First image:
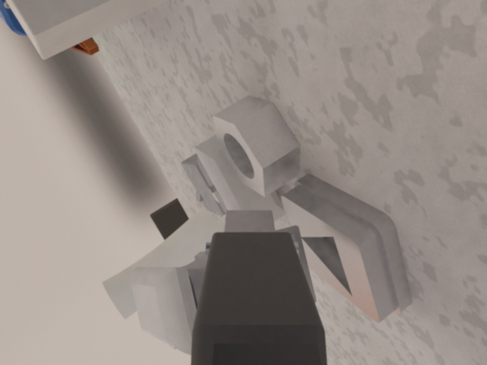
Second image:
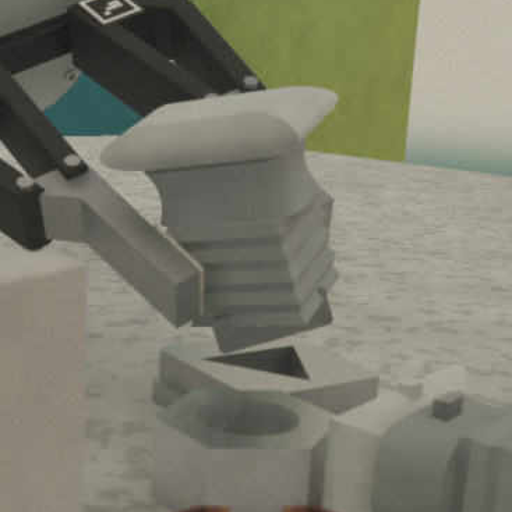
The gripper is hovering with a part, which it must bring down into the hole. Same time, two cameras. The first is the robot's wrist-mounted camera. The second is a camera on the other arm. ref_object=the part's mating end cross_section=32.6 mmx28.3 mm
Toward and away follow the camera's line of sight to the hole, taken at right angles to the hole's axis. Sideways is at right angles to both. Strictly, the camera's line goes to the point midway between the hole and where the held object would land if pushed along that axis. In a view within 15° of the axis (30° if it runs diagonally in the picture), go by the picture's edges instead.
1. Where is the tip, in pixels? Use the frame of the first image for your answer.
(296, 263)

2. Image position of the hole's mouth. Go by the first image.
(327, 256)

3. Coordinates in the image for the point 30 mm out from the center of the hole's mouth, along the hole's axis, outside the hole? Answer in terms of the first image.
(271, 297)

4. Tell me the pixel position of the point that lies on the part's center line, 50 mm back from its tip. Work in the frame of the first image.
(186, 297)

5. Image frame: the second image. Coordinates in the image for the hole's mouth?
(267, 361)

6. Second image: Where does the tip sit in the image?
(274, 325)

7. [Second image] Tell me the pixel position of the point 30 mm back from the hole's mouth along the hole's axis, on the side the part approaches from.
(274, 261)

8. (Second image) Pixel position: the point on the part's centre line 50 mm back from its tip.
(227, 163)

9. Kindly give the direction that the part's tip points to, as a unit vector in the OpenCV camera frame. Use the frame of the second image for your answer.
[0.25, 0.86, 0.44]

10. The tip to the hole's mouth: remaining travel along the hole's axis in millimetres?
13 mm

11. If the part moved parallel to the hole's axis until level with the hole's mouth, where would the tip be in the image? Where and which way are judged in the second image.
(271, 367)

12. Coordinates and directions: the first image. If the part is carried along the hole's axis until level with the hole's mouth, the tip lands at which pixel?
(318, 247)

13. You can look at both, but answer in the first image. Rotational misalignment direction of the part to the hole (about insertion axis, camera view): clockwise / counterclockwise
counterclockwise

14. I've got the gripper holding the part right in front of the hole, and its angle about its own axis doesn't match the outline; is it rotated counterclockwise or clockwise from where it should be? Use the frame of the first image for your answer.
It's rotated 29° counterclockwise from where it should be.

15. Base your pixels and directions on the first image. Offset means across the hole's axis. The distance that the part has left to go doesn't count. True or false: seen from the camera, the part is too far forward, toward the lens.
False

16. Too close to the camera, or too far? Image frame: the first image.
Too far.

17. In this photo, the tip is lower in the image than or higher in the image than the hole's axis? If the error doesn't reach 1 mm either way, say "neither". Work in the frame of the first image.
Higher

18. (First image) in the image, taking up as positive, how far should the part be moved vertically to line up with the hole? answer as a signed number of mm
-6 mm

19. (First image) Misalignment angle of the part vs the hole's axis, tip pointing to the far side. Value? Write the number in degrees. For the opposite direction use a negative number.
16

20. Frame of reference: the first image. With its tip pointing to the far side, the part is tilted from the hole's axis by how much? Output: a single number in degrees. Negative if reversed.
16

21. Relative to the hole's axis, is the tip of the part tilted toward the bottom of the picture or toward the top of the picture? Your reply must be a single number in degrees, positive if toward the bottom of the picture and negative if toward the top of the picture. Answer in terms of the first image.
15
